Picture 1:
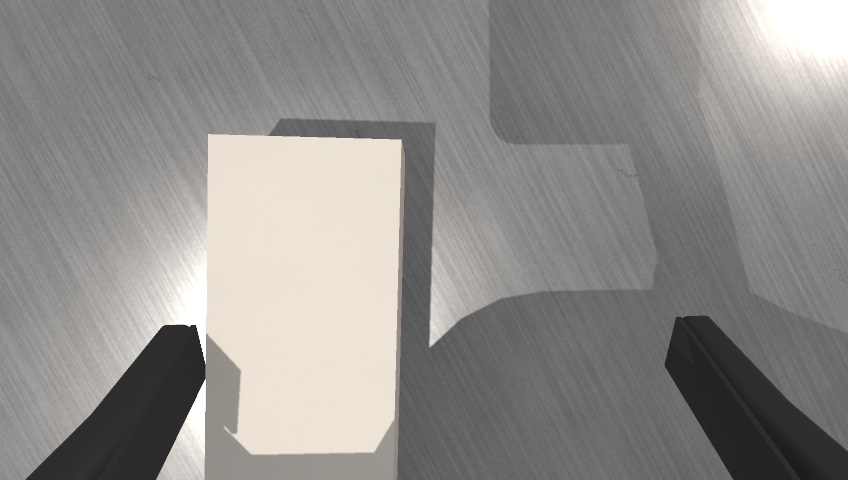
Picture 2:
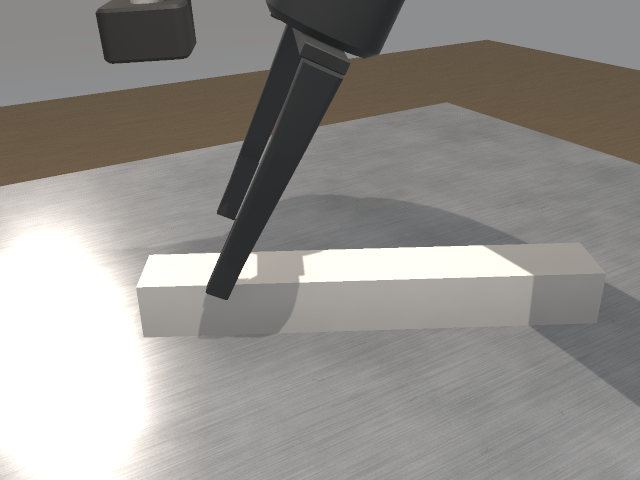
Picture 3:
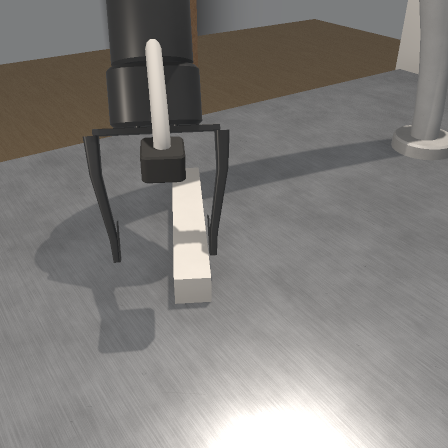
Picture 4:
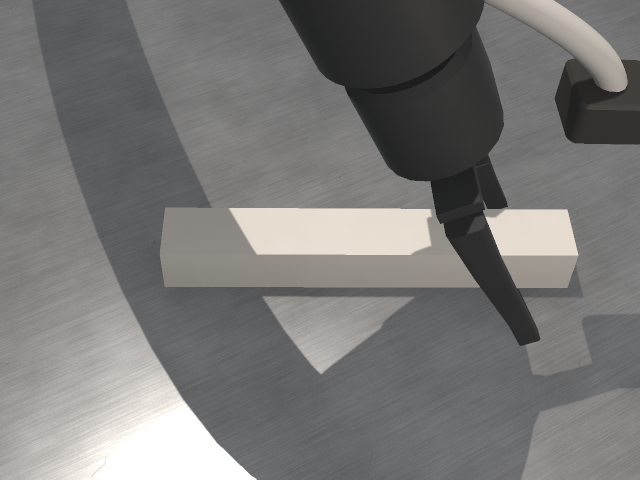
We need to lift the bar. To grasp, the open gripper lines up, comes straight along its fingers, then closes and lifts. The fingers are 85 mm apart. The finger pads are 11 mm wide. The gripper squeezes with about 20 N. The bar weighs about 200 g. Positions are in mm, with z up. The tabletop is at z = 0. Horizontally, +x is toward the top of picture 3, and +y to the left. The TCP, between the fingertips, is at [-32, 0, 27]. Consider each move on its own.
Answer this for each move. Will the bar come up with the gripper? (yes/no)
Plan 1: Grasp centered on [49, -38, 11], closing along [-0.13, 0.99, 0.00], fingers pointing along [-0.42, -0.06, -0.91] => yes
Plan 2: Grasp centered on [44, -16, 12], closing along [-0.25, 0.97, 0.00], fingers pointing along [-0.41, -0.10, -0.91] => yes
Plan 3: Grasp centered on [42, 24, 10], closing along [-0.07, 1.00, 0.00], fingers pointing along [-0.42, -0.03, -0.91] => no
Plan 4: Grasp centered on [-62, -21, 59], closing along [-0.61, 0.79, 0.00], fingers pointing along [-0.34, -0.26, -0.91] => no
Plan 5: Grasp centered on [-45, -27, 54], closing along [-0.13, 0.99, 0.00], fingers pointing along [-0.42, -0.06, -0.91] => no
